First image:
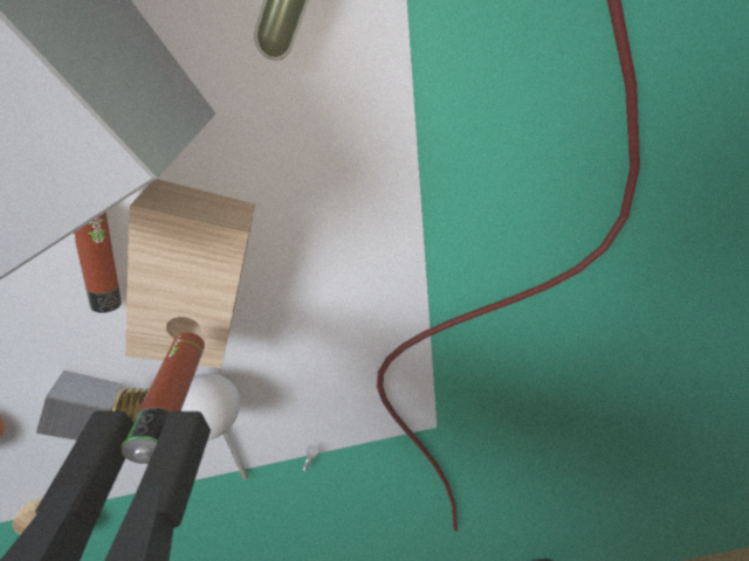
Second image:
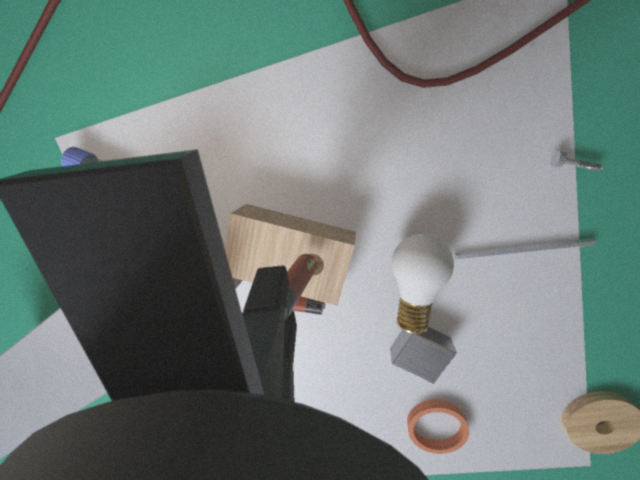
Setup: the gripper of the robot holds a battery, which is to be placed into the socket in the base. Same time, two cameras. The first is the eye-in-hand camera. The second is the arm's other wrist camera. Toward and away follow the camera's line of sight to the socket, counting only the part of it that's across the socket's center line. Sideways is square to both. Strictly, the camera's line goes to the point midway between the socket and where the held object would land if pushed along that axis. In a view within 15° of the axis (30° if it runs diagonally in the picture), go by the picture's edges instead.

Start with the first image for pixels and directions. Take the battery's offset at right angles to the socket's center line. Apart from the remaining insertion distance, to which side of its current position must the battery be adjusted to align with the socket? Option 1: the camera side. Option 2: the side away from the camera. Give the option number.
2

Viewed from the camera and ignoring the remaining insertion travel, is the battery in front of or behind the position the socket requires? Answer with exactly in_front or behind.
in_front

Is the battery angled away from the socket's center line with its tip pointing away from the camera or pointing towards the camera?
away

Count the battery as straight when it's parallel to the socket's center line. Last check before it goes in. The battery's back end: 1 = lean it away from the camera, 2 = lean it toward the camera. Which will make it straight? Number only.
1

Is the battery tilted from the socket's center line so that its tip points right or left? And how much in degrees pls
2 degrees right

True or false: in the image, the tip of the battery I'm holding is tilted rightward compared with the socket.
True
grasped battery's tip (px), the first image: x=189, y=343
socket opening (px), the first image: x=183, y=329
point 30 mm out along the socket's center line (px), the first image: x=158, y=393
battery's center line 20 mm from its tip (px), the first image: x=172, y=384
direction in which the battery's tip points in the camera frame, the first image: [-0.15, -0.48, 0.86]
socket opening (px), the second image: x=312, y=264
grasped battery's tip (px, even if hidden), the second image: x=307, y=263
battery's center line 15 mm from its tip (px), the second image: x=298, y=276
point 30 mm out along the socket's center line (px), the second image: x=300, y=291
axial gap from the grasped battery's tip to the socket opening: 8.8 mm
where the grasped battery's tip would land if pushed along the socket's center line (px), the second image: x=310, y=257
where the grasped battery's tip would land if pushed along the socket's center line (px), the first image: x=195, y=327

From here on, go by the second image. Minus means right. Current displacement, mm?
2.5 mm

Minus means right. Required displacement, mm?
-2.5 mm

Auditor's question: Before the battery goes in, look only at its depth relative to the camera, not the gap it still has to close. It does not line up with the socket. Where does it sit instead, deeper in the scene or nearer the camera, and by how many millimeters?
Nearer the camera, 3.4 mm

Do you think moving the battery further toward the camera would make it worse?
Yes
